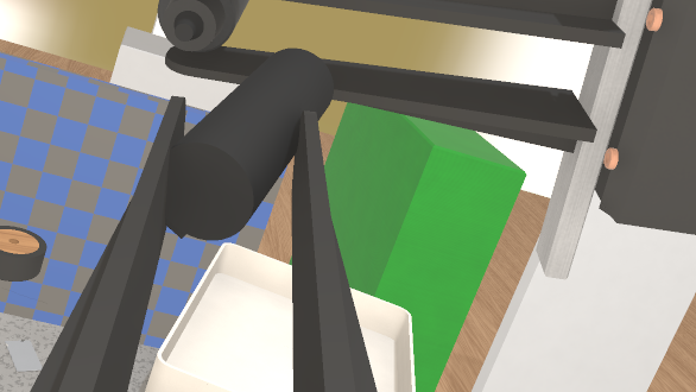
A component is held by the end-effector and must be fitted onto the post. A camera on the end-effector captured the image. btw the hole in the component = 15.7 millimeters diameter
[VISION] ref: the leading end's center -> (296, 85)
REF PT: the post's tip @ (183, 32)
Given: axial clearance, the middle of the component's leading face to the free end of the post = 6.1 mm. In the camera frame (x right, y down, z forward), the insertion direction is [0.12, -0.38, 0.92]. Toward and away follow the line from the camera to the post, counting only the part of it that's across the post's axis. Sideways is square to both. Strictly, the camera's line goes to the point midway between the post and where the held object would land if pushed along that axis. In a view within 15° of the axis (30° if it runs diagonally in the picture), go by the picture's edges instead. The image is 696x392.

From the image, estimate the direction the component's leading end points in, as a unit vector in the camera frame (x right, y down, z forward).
[0.31, -0.33, 0.89]

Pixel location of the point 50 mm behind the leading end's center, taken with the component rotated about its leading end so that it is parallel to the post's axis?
(271, 192)

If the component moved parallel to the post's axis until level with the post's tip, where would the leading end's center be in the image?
(298, 75)

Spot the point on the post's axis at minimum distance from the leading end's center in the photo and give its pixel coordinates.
(178, 40)

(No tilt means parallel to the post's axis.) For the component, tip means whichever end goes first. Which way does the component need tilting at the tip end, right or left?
Left
